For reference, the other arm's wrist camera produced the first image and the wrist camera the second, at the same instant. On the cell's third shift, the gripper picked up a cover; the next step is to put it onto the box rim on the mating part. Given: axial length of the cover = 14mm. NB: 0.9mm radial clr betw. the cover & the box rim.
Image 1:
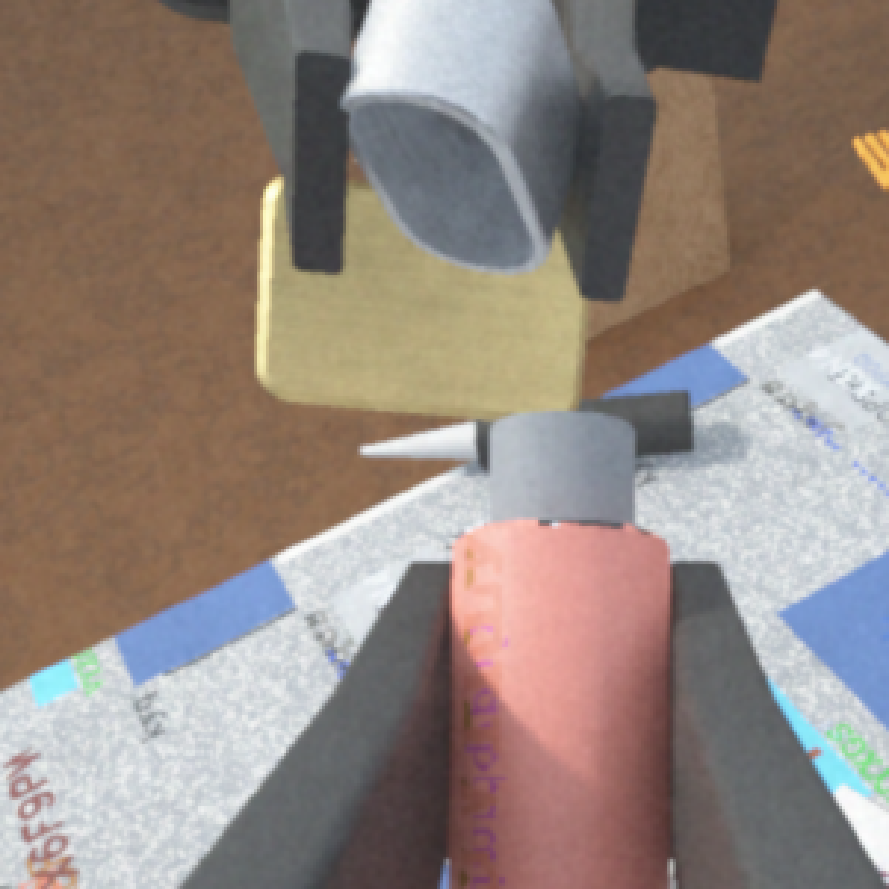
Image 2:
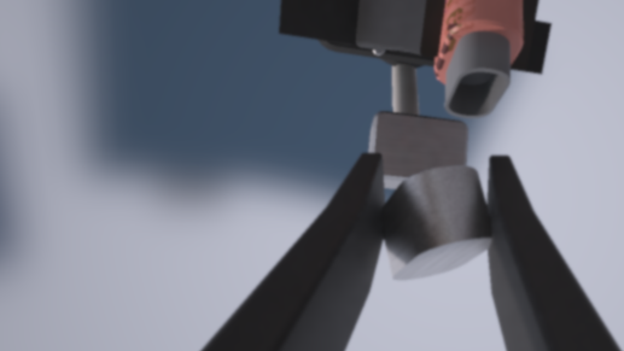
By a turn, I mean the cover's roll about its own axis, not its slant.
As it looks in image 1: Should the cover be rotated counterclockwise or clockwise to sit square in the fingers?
clockwise
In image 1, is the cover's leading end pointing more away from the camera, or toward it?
toward
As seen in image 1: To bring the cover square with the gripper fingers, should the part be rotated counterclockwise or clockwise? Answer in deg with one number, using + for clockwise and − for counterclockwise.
+23.5
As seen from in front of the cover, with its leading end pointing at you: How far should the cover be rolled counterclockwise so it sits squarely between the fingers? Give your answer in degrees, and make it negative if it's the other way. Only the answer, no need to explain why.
-23.5
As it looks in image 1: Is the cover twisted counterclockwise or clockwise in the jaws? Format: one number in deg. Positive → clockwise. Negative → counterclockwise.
-23.5
